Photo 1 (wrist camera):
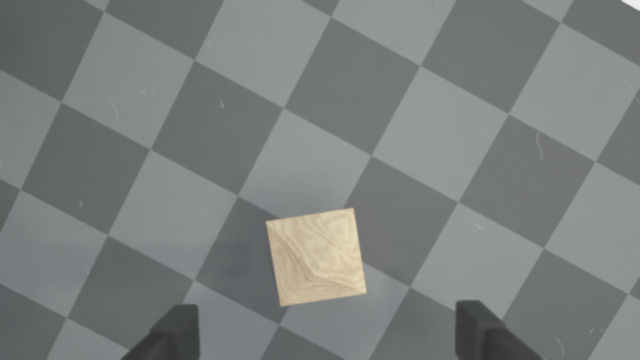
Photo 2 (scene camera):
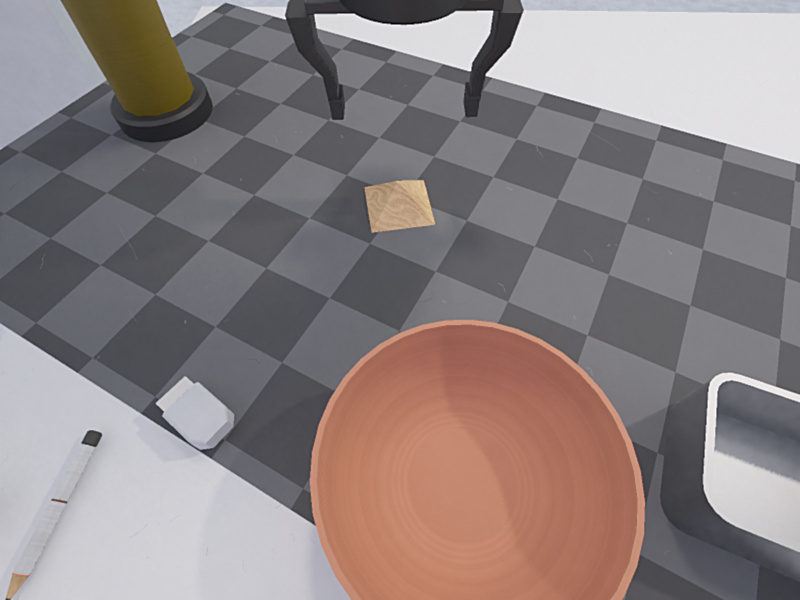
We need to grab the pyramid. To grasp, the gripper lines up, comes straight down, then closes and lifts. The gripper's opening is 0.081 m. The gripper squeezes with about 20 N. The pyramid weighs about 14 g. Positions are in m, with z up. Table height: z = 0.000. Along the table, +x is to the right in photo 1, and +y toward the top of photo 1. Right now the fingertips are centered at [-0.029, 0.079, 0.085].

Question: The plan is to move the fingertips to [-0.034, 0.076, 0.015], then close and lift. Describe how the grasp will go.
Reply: It slips out of the fingers as they lift.

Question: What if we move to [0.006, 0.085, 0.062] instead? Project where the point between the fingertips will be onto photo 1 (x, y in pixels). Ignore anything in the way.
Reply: [416, 282]

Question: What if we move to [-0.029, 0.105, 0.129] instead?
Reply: [329, 319]

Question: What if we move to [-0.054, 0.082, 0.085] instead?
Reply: [247, 320]

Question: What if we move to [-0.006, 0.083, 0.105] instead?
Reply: [417, 356]

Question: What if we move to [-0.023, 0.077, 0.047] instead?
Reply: [337, 286]

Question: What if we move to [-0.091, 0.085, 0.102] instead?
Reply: [93, 337]

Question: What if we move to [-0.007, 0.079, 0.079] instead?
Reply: [391, 319]
